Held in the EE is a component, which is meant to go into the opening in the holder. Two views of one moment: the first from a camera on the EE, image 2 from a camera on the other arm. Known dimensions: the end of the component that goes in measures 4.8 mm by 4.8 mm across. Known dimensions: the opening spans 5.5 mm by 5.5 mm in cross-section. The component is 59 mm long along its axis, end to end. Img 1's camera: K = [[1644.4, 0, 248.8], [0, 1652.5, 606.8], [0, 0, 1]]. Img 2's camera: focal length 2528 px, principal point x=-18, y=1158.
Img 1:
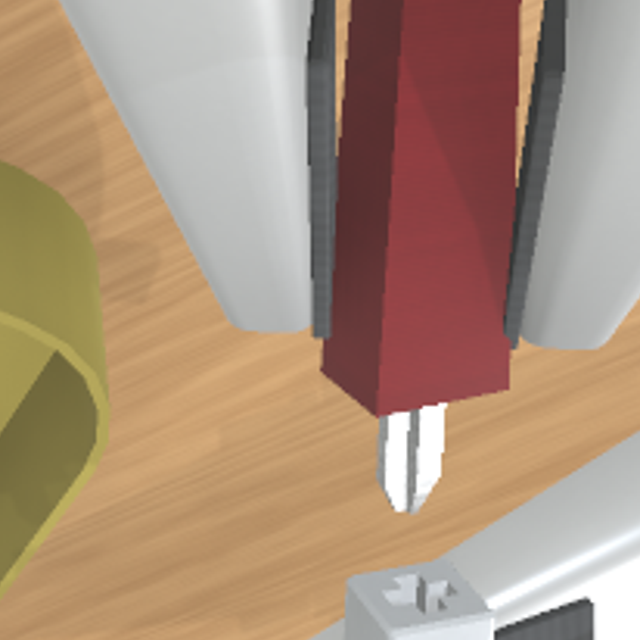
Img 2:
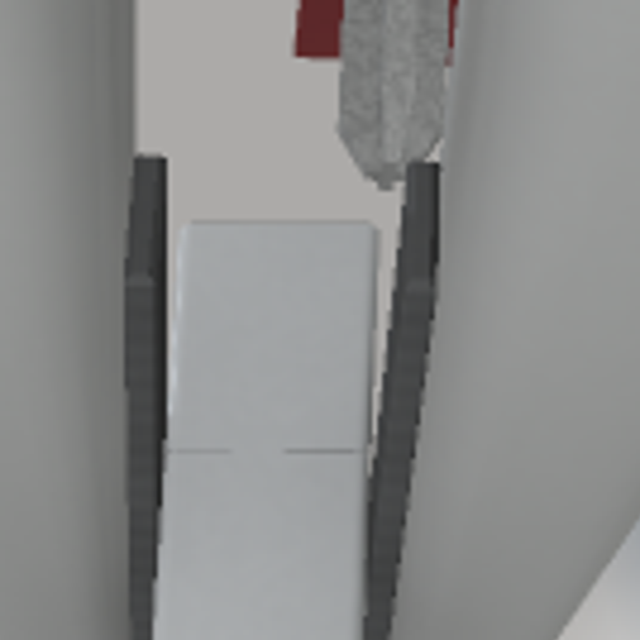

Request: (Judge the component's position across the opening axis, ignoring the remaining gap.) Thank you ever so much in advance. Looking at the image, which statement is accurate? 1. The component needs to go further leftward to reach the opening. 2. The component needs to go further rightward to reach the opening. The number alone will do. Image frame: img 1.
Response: 2
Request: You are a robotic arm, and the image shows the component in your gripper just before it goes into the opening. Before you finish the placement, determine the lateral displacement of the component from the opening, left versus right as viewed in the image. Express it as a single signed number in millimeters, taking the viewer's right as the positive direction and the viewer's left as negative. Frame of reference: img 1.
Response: -1.5 mm
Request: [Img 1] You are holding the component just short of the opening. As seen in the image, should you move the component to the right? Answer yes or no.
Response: Yes
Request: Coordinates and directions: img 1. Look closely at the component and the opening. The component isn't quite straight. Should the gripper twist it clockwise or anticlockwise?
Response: clockwise
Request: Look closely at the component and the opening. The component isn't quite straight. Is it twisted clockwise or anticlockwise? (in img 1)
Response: anticlockwise
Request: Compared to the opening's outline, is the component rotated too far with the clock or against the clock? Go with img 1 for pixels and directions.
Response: against
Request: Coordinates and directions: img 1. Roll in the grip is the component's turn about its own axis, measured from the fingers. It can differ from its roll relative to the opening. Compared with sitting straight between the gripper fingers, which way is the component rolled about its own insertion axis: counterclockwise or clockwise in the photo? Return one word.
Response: counterclockwise
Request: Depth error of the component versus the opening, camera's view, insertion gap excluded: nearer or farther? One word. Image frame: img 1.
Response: farther
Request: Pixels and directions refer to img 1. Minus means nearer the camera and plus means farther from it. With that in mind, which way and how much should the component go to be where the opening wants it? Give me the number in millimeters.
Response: -4.6 mm
